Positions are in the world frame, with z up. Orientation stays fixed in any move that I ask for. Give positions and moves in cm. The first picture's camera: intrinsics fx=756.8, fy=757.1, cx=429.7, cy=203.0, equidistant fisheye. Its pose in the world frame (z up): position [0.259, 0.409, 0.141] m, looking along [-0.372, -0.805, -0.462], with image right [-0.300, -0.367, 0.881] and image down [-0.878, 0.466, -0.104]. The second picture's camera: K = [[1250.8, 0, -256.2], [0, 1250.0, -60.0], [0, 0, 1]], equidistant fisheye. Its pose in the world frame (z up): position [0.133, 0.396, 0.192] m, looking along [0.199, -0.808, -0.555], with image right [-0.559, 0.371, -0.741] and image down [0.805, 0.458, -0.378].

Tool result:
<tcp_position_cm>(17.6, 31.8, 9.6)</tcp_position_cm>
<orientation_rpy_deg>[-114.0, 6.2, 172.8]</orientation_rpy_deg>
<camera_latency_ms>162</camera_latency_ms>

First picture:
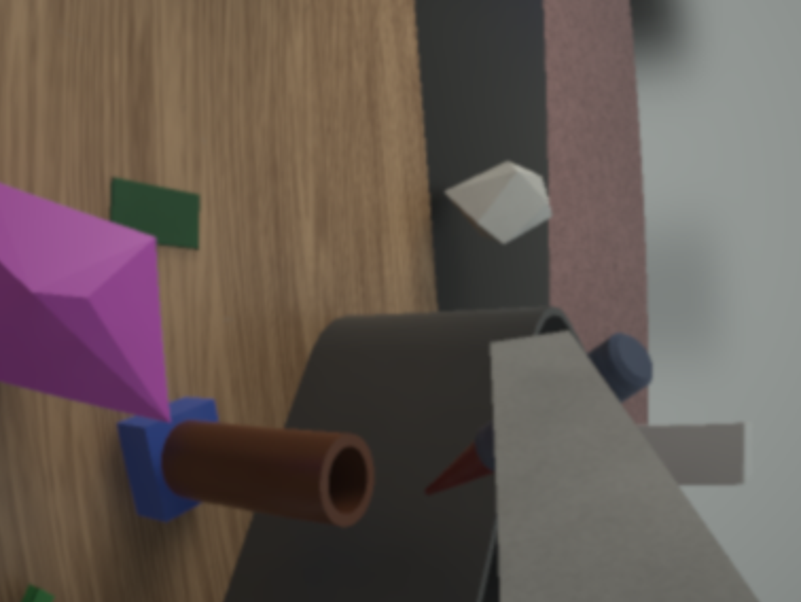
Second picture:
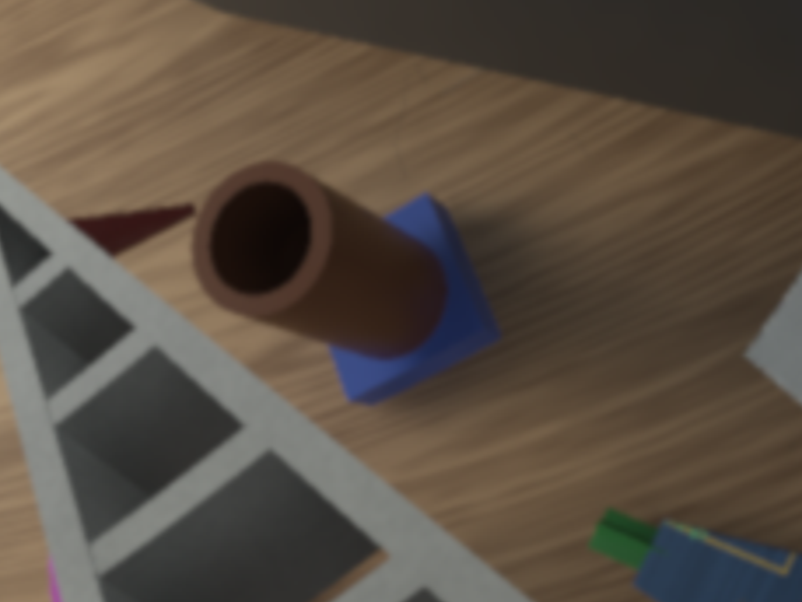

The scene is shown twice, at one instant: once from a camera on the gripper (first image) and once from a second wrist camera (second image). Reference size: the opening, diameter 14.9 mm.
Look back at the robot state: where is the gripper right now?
(17.6, 31.8, 9.6)
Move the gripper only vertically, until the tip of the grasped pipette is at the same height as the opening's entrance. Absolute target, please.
(17.6, 31.8, 7.6)
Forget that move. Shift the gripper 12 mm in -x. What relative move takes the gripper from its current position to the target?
(-1.2, 0.0, 0.0)
